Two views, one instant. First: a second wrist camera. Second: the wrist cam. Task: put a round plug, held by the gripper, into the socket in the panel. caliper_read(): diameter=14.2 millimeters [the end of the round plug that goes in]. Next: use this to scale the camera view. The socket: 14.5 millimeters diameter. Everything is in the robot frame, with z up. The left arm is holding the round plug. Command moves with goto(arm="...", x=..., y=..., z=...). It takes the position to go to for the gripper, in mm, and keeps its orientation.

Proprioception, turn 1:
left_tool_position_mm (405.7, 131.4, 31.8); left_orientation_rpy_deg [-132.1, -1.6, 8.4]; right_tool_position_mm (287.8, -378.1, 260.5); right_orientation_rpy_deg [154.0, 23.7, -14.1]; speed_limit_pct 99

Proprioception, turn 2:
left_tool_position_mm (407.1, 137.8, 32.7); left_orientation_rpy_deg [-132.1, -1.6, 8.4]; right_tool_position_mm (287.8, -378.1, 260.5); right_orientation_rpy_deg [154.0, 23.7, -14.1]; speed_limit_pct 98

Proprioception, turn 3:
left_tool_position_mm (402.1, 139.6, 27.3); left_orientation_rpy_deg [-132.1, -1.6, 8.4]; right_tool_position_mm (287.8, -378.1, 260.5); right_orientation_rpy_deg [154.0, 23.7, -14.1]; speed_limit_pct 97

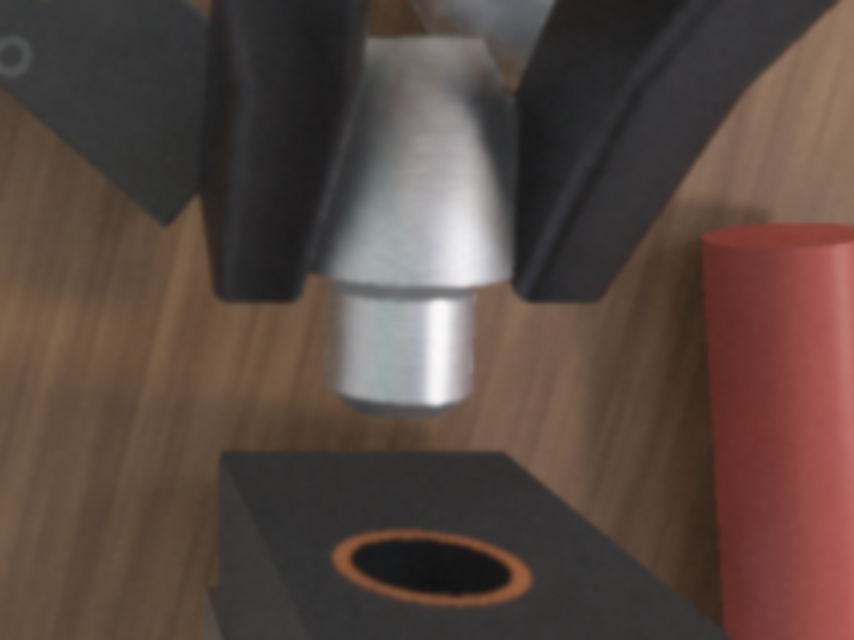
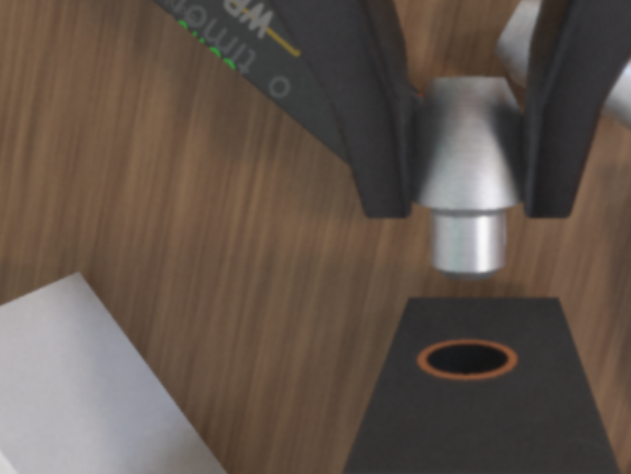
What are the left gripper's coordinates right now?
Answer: (402.1, 139.6, 27.3)
